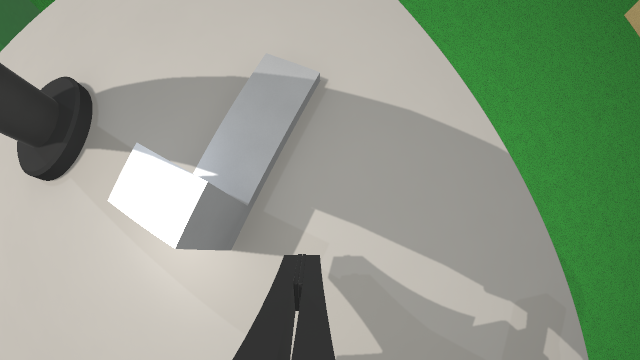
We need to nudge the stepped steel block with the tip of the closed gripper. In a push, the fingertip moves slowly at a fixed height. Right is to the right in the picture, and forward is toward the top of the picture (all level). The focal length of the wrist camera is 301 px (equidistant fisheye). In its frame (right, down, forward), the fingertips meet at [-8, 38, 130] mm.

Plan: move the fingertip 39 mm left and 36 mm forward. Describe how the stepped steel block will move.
It slides along with almost no turn.

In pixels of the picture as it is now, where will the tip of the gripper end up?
[223, 187]

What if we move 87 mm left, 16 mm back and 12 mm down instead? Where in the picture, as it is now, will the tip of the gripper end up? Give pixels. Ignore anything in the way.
[148, 285]

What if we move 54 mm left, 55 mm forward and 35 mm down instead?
[220, 169]
